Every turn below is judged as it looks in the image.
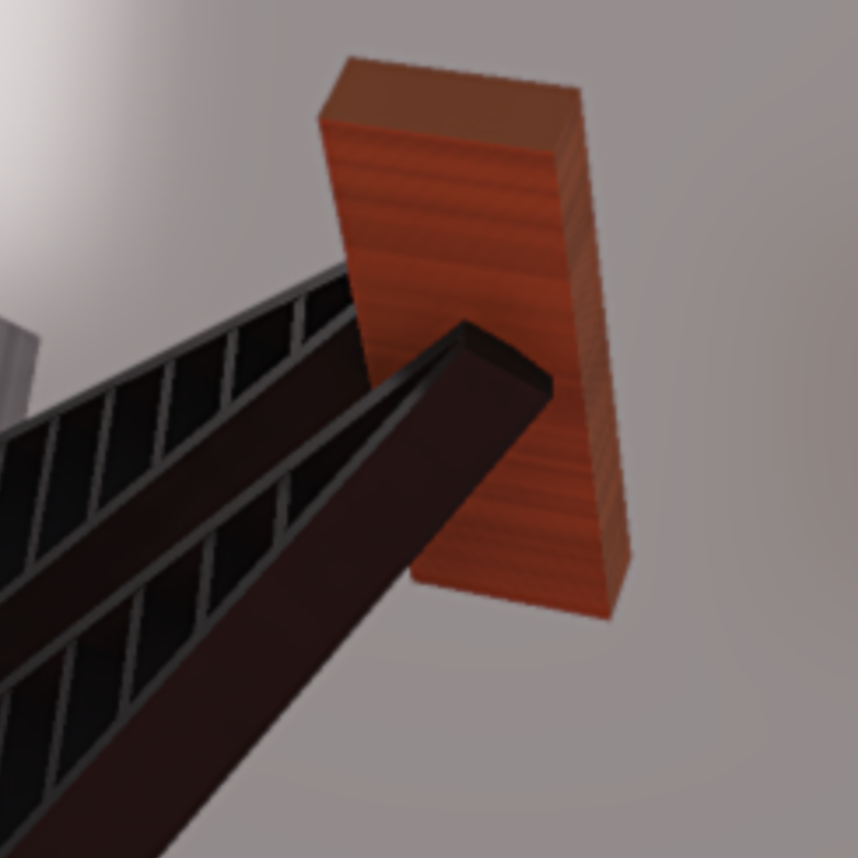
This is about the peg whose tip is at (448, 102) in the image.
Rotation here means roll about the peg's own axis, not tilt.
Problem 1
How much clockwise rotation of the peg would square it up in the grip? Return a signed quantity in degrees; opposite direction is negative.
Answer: -17
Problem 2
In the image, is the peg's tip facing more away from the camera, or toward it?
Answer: toward
